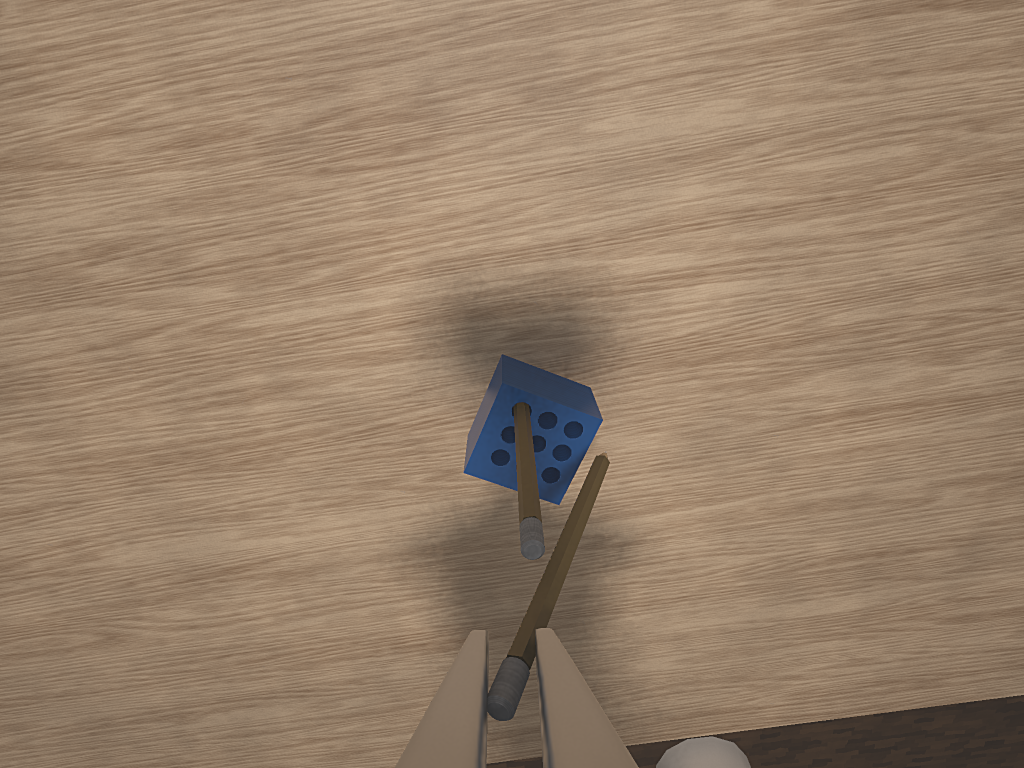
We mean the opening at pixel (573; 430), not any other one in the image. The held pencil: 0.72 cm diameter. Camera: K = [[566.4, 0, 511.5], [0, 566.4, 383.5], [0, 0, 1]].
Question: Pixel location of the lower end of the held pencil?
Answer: (605, 452)
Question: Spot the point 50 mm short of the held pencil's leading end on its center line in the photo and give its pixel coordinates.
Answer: (579, 514)
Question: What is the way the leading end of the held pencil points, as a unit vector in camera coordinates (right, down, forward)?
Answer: [0.33, -0.33, 0.89]
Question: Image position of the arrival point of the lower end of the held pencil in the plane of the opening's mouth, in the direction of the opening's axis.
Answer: (598, 430)
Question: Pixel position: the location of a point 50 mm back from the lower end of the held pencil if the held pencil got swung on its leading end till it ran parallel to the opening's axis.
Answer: (630, 523)
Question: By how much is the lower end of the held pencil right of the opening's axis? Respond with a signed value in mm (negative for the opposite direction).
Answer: 10.7
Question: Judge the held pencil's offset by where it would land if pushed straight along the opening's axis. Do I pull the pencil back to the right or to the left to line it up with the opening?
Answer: left
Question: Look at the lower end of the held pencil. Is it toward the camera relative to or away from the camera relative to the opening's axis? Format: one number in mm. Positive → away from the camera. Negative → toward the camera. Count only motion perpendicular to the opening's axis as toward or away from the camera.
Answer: 3.8
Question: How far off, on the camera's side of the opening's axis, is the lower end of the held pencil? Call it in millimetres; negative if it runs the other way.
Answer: -3.8
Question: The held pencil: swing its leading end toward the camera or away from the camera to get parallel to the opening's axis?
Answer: toward
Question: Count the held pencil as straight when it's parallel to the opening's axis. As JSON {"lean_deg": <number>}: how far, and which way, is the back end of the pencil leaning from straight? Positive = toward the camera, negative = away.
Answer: {"lean_deg": 8}
